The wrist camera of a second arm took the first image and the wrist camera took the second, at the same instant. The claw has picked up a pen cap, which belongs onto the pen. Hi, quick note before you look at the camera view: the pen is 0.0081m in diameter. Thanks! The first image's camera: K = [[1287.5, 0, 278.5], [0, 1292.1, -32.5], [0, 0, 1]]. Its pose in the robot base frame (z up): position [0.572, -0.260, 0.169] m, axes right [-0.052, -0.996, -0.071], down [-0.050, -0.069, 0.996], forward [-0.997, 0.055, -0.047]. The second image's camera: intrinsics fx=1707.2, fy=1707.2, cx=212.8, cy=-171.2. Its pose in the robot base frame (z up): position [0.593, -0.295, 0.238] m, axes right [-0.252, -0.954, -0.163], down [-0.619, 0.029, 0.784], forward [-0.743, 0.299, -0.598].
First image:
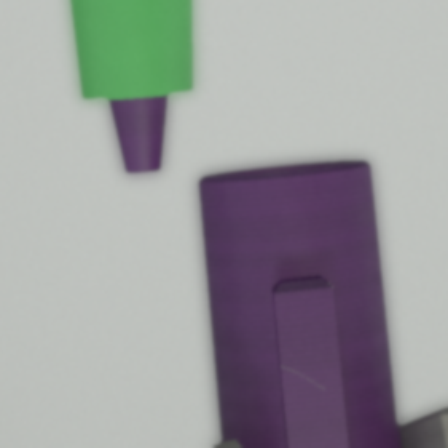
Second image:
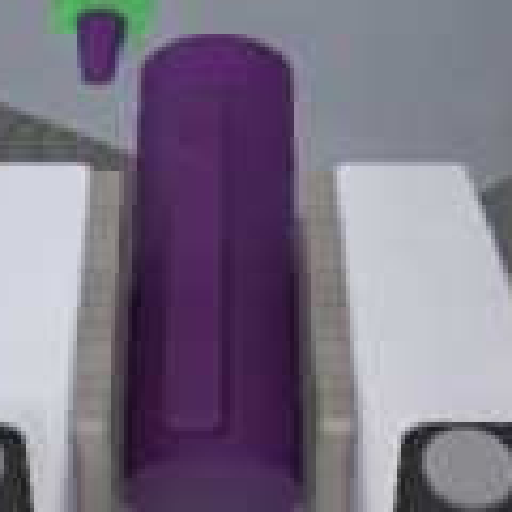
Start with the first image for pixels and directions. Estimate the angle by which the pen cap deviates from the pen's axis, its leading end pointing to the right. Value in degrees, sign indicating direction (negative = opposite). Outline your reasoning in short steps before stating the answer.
Leading end at (284, 167)
10 mm back along its center line: (299, 327)
If it were straight, that would be at (295, 326)
The difference has a component of 3.2 px to the right
At about 15.78 px/mm, that's 3.2 / 15.78 = 0.2 mm
Its rear end leans asin(0.2 / 10) = 1° that way, so its leading end points to the left
Answer: -1
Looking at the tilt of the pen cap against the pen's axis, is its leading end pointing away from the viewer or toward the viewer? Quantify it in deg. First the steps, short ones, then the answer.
Leading end at (284, 167)
10 mm back along its center line: (299, 327)
If it were straight, that would be at (295, 326)
The difference has a component of 1.7 px toward the viewer
At about 3.64 px/mm, that's 1.7 / 3.64 = 0.5 mm
Its rear end leans asin(0.5 / 10) = 3° that way, so its leading end points away from the viewer
Answer: away, 3°
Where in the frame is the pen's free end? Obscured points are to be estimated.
(143, 172)
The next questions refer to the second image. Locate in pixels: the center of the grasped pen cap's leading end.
(216, 75)
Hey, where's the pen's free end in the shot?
(97, 77)
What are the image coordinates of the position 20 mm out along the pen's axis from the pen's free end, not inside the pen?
(77, 337)
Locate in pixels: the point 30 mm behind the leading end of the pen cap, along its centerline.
(212, 484)
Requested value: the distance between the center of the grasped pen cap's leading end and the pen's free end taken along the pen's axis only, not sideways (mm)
0.4 mm
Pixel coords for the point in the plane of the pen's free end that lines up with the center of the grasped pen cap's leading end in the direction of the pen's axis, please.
(216, 71)
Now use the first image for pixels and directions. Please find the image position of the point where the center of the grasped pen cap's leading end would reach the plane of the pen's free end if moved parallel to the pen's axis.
(283, 161)
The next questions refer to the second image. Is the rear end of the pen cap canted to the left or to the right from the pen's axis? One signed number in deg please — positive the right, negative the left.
1
